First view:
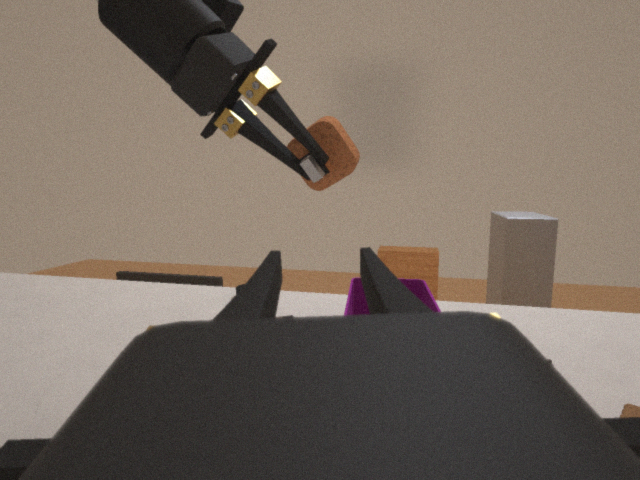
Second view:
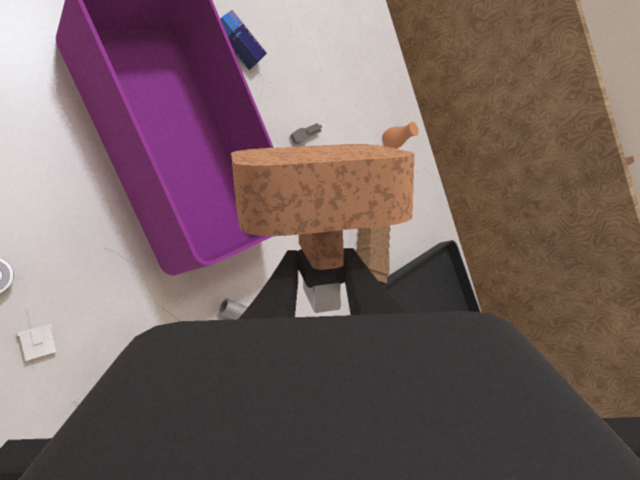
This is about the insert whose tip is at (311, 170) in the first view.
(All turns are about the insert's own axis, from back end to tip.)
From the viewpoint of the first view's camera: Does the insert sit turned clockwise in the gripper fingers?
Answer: yes
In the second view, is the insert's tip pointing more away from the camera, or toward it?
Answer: away
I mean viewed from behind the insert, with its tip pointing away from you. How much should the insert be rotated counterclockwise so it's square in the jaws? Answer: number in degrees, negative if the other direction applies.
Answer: -12
